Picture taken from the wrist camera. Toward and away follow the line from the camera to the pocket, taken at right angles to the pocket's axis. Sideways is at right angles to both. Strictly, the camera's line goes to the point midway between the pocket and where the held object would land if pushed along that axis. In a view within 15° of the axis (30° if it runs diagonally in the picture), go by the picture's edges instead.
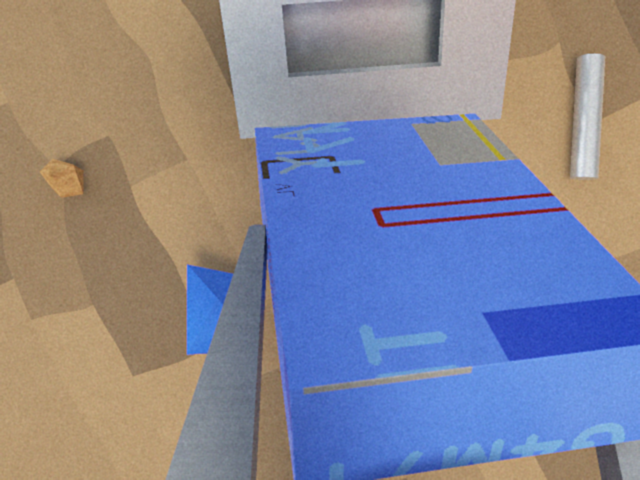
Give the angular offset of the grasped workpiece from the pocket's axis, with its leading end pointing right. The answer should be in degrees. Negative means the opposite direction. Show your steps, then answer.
Leading end at (366, 160)
50 mm back along its center line: (422, 279)
If it were straight, that would be at (398, 281)
The difference has a component of 23.3 px right
At about 5.32 px/mm, that's 23.3 / 5.32 = 4.4 mm
Its rear end leans asin(4.4 / 50) = 5° that way, so its leading end points left
Final answer: -5
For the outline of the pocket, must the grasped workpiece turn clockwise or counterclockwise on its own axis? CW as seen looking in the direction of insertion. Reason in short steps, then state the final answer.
Across its leading end, its midline runs from (257, 168) to (468, 152)
Matched to the pocket, that would run from (258, 173) to (469, 147)
So it's rolled about 3° clockwise
Final answer: Counterclockwise
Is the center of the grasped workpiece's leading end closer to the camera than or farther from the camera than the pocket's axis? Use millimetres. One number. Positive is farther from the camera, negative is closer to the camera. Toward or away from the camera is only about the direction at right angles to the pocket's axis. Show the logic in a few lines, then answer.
Leading end at (366, 160), pocket at (364, 36)
Gap along the axis ≈ 91.7 mm
Pushed straight in, it lands at (337, 53)
Its miss has a component of 5.8 px farther from the camera
Scale that way ≈ 2.55 px/mm
Offset = 5.8 / 2.55 = 2.3 mm
Final answer: 2.3
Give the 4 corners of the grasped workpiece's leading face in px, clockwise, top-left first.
(254, 127), (474, 113), (463, 188), (260, 205)
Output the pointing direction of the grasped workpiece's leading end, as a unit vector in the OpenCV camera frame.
[-0.16, -0.55, 0.82]
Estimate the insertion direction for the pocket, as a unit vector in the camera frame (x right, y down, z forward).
[-0.07, -0.56, 0.83]
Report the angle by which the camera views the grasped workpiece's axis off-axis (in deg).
30 degrees
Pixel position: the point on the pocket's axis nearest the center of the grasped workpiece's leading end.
(407, 136)
